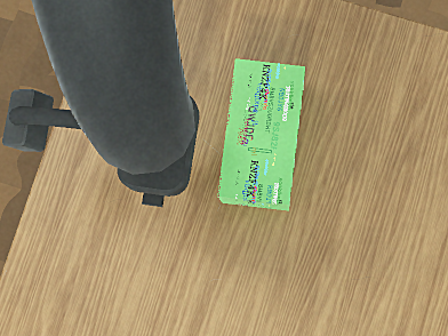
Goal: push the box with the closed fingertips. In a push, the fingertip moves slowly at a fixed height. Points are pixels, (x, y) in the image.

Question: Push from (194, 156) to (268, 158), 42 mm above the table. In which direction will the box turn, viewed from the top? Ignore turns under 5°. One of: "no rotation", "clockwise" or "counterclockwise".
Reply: counterclockwise

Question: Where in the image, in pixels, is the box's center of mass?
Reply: (262, 136)
